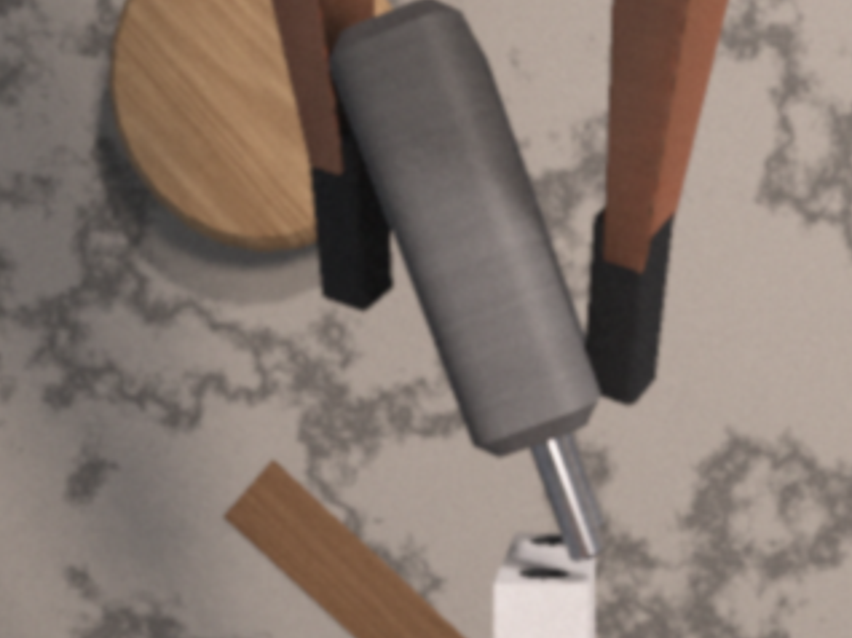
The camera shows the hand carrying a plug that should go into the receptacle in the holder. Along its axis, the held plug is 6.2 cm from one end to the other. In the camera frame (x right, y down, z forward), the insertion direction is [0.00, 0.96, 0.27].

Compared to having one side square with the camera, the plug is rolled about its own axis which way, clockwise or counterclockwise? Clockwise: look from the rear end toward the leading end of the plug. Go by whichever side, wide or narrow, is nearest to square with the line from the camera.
clockwise

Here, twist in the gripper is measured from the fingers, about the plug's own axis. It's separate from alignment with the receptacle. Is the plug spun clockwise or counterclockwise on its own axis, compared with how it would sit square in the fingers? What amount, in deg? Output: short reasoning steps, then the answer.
Across its leading end, its midline runs from (574, 548) to (606, 537)
Square in the fingers, that would run from (576, 546) to (604, 539)
So it's rolled about 24° counterclockwise
So: counterclockwise, 24°

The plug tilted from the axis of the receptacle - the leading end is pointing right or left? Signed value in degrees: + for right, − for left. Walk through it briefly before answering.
Leading end at (590, 543)
50 mm back along its center line: (446, 148)
If it were straight, that would be at (591, 118)
The difference has a component of 145.8 px left
At about 8.58 px/mm, that's 145.8 / 8.58 = 17.0 mm
Its rear end leans asin(17.0 / 50) = 20° that way, so its leading end points right
So: +20

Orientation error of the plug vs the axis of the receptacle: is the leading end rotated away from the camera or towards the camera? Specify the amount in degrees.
towards, 3°

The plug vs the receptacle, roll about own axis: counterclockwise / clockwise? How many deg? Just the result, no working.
counterclockwise, 1°

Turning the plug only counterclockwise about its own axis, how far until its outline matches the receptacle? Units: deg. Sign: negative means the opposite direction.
-1

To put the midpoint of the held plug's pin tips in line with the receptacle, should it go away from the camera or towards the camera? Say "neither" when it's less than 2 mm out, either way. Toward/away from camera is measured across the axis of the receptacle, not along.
away

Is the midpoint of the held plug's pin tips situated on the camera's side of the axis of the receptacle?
yes
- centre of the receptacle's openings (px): (548, 556)
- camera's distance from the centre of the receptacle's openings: 17.7 cm
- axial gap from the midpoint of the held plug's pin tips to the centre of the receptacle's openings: 2.9 mm
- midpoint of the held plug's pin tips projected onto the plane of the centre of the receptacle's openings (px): (590, 565)
